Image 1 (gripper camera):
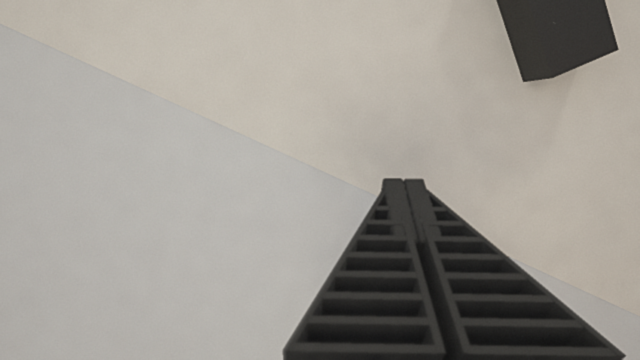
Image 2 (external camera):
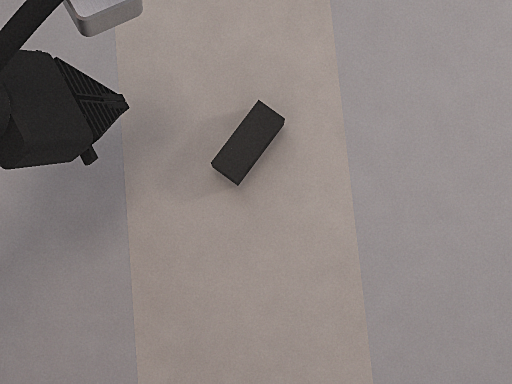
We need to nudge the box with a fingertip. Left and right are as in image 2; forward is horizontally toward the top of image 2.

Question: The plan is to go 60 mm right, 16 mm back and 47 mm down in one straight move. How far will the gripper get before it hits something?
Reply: All the way
